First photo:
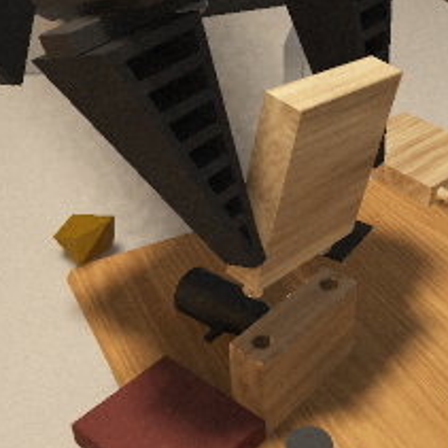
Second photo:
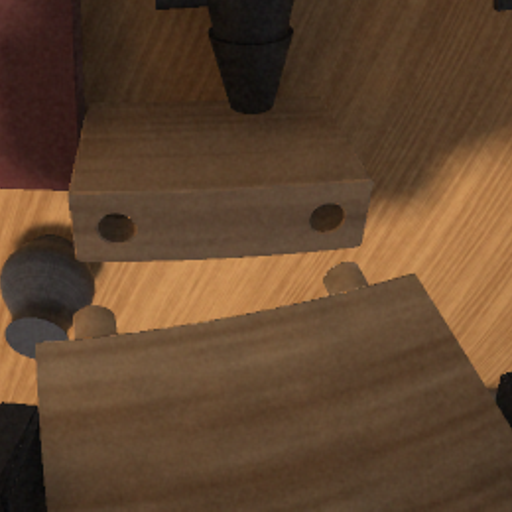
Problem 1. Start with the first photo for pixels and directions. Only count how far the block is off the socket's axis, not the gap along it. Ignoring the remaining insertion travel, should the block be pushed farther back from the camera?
Yes.

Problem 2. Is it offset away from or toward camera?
Toward

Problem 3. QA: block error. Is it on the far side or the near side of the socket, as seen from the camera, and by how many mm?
Near side, 1 mm

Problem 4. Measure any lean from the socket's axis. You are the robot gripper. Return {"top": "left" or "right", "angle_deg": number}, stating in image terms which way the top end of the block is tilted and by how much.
{"top": "right", "angle_deg": 12}

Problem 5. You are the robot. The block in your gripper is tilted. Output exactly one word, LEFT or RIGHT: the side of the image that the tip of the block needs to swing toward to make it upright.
RIGHT

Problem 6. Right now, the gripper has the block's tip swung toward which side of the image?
Left

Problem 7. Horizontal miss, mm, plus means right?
-3 mm

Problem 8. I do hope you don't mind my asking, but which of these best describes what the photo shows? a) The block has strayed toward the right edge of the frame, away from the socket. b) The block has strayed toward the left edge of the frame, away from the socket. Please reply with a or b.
b

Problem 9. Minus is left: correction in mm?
3 mm
